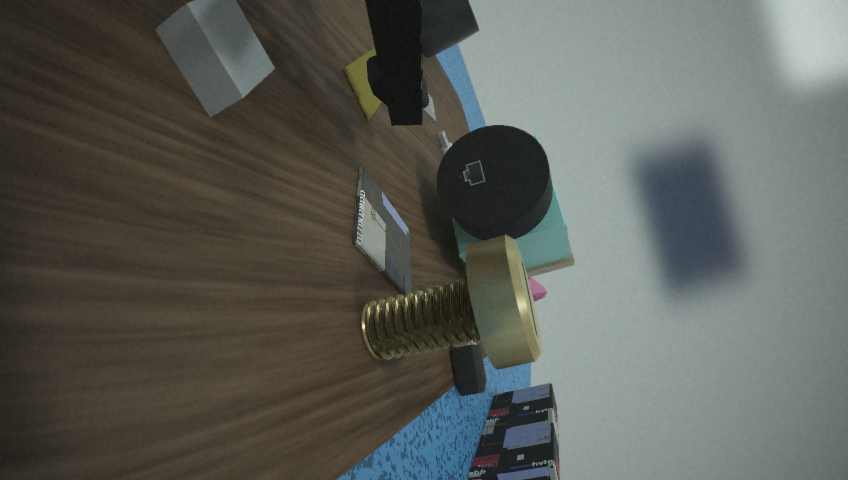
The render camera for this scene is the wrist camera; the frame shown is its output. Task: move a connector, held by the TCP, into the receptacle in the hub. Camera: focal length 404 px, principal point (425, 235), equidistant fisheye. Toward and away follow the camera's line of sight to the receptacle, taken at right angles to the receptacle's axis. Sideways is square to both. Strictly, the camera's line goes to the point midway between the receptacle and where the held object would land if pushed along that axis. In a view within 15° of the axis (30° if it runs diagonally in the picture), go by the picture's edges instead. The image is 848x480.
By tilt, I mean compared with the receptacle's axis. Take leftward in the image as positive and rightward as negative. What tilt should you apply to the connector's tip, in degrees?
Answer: 7°
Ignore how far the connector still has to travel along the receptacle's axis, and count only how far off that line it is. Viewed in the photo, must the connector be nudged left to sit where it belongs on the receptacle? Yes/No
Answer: No
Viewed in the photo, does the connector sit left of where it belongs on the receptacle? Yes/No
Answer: Yes
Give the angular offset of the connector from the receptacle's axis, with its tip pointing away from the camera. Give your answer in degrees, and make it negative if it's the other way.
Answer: 8
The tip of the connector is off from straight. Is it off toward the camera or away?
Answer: away
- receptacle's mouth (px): (475, 173)
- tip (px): (427, 112)
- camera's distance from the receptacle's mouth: 21.7 cm
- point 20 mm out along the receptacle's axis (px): (465, 154)
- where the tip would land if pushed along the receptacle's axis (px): (465, 175)
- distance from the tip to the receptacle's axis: 6 mm
